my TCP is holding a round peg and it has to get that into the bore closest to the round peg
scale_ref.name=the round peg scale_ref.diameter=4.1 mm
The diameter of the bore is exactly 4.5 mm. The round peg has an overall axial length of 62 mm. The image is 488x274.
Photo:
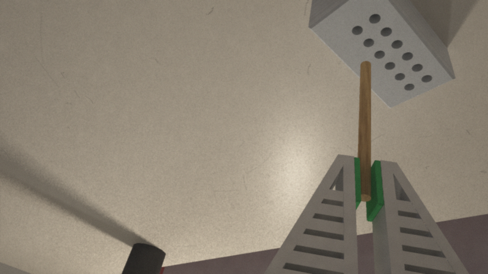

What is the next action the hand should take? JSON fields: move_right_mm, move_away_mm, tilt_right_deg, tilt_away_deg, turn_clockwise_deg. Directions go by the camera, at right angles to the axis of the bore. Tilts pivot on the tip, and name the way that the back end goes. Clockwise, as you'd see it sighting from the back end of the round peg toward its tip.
{"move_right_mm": 1.6, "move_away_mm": 1.5, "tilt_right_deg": 2, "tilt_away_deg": 1, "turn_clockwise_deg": 0}
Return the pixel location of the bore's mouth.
(368, 42)
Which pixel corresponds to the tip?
(365, 65)
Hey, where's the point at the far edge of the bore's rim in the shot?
(368, 47)
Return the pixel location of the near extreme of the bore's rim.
(368, 38)
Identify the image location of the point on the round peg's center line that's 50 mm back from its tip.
(364, 164)
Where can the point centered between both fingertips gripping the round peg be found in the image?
(362, 168)
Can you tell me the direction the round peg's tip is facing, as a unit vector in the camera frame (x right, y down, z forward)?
[0.23, -0.76, 0.61]
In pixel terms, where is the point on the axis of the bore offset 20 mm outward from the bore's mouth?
(370, 72)
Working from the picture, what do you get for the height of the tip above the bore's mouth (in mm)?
17 mm
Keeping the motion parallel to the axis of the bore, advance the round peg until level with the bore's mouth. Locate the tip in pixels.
(364, 40)
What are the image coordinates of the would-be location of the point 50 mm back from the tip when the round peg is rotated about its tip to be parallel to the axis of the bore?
(369, 165)
